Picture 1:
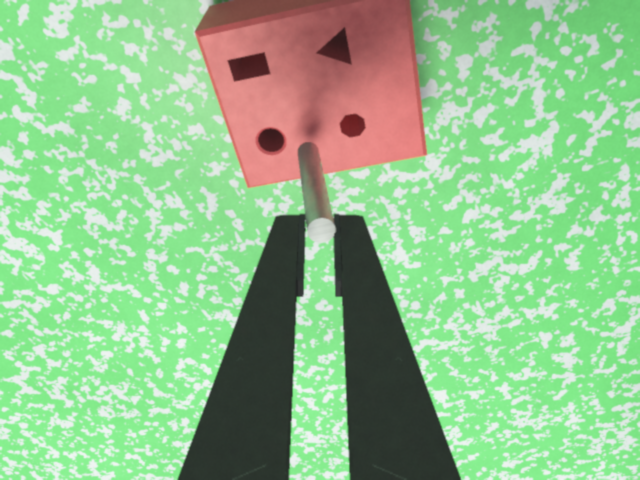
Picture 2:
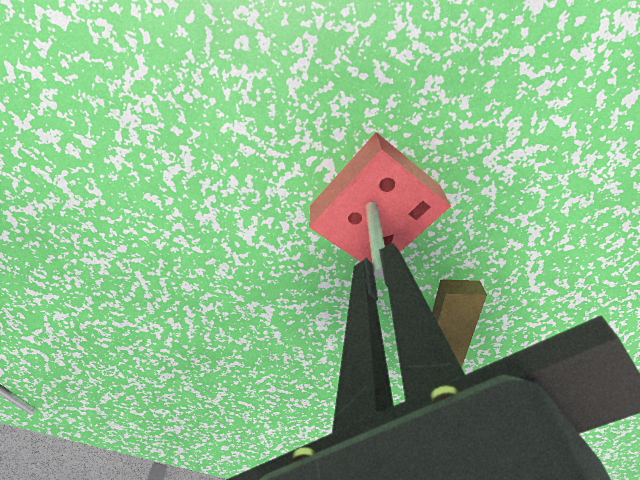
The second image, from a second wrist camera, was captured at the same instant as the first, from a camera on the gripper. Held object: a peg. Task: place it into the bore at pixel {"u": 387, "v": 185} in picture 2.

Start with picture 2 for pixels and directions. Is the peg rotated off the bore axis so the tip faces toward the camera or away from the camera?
Toward
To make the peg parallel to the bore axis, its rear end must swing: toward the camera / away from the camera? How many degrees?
8° toward
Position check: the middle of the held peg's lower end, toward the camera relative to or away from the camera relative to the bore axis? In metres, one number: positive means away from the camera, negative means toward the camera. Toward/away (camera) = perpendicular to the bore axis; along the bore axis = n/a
+0.0043
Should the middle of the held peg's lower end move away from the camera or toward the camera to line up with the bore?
Toward
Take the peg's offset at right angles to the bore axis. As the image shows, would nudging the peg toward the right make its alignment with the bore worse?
No
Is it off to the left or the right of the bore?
left
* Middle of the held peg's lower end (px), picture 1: [308, 152]
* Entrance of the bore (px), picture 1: [271, 141]
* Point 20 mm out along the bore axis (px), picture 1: [264, 182]
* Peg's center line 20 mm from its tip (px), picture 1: [314, 187]
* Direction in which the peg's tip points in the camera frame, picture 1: [-0.08, -0.51, 0.86]
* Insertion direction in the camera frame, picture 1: [0.01, -0.60, 0.80]
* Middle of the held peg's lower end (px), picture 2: [371, 206]
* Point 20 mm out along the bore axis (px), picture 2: [394, 209]
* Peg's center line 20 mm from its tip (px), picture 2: [376, 238]
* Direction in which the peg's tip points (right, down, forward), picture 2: [0.01, -0.67, 0.74]
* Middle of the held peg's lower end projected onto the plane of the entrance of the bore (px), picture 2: [370, 199]
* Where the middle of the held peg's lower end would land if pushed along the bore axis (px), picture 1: [308, 139]
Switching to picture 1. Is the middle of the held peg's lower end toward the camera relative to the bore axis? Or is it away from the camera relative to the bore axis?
Toward
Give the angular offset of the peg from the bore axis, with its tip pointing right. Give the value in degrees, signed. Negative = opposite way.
-4
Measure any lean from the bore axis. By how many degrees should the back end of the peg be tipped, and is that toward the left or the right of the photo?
4°, toward the left.
